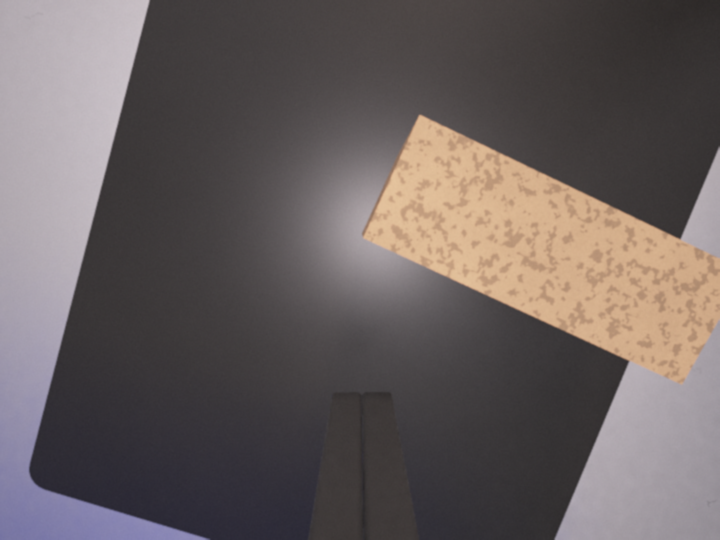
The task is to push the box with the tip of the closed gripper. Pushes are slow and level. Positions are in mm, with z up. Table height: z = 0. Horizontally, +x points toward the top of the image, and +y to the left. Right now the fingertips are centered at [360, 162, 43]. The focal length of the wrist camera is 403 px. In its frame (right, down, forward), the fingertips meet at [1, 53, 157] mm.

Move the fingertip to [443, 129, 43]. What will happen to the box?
It slides, and turns clockwise by about 35° (seen from above).

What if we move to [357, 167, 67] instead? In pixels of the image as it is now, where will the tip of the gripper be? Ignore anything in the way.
[346, 445]

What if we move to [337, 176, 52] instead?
[325, 477]

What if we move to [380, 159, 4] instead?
[368, 328]

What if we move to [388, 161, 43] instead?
[363, 336]

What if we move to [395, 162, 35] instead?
[361, 311]
